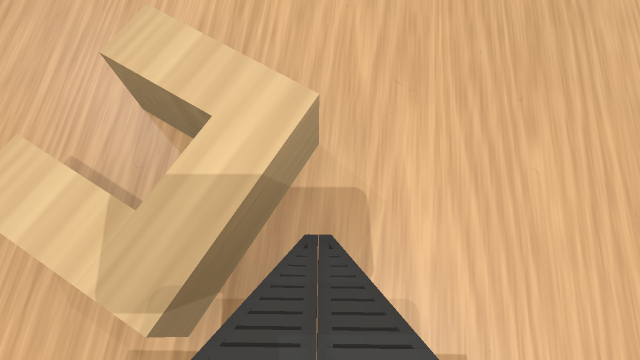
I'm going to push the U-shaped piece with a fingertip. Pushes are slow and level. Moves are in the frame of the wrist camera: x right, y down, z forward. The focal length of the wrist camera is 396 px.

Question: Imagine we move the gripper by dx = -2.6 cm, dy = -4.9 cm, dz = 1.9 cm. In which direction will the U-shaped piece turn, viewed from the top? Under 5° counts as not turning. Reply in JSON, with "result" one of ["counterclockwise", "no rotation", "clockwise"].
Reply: {"result": "counterclockwise"}

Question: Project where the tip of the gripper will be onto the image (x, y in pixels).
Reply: (243, 104)

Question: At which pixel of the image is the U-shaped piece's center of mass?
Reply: (178, 173)

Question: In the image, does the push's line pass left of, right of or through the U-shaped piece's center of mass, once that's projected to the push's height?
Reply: Right of it

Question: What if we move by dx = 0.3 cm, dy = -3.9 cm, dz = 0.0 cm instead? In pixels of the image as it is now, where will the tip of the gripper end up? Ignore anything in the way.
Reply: (327, 127)

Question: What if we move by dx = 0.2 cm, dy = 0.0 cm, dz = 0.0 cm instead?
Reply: (323, 257)
